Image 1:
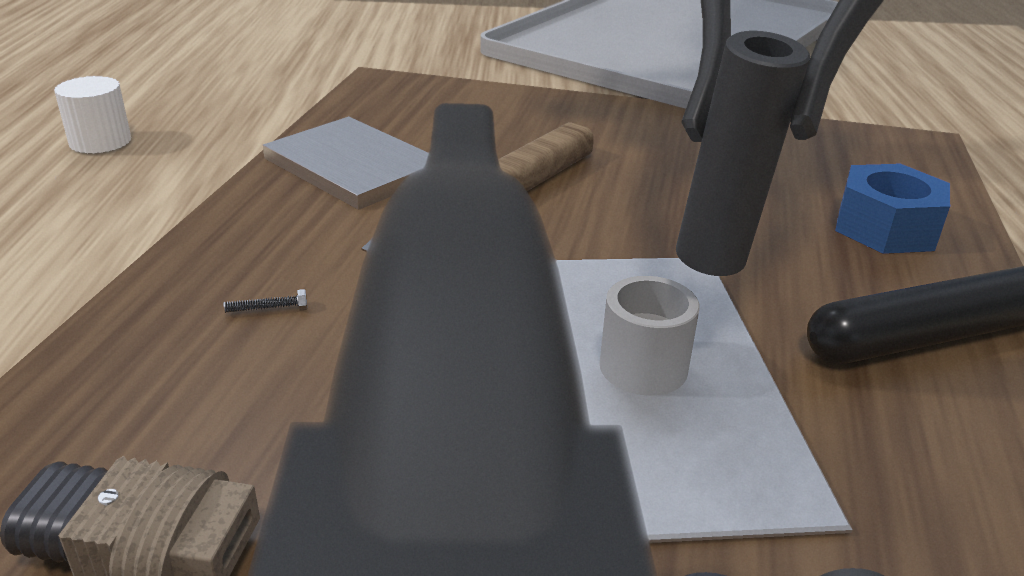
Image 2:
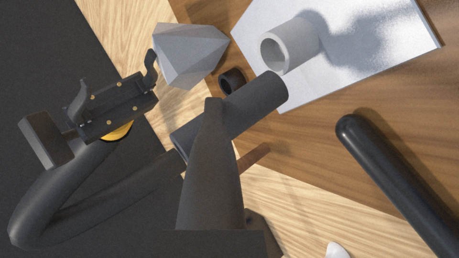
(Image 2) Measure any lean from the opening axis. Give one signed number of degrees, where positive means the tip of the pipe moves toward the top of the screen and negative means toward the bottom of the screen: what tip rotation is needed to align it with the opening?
-3
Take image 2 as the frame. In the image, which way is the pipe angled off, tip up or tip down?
Tip up
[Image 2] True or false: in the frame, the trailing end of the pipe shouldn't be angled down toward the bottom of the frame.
True
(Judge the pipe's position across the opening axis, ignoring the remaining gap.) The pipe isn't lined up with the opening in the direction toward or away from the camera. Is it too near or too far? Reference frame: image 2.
Too near
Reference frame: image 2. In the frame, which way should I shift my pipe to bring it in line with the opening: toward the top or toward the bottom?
top
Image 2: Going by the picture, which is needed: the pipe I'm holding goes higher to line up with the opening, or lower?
higher
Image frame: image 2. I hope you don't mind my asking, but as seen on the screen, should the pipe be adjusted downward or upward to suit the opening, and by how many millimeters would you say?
Upward, 16.9 mm
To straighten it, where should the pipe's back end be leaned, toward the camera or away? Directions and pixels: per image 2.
It should be leaned toward the camera.
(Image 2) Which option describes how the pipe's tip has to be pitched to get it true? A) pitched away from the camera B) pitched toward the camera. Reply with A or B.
A
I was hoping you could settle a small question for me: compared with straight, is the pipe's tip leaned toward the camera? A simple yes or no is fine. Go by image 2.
Yes
